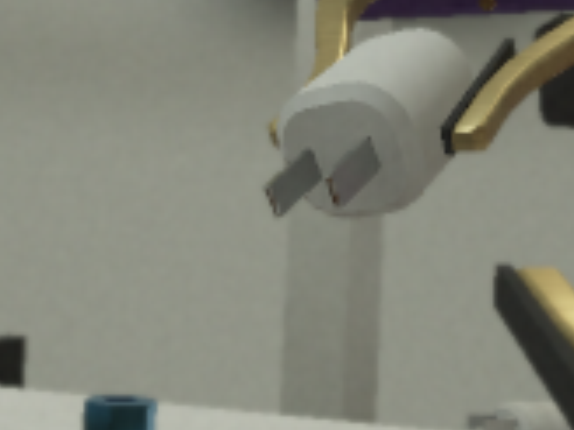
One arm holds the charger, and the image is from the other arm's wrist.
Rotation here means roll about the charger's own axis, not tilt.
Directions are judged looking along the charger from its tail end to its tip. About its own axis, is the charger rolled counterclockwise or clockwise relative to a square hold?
clockwise
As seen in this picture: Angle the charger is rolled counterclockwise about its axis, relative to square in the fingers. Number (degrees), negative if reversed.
+11.1
